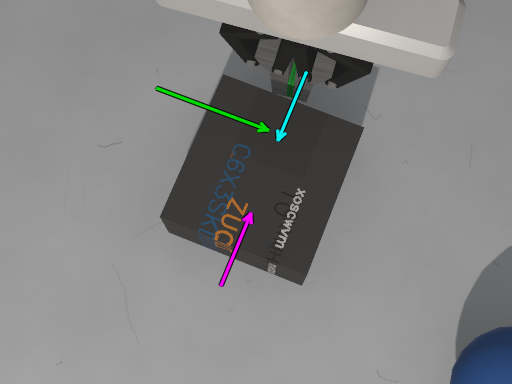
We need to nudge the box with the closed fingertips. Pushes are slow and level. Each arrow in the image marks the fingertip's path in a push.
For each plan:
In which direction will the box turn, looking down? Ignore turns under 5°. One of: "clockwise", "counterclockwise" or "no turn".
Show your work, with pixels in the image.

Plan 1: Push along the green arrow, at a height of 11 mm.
Center of mass: (263, 181)
Path: (157, 88) to (267, 129)
Looking along the push, its line passes 31 mm left of the center of mass.
Pushing on the left turns it clockwise.
Answer: clockwise
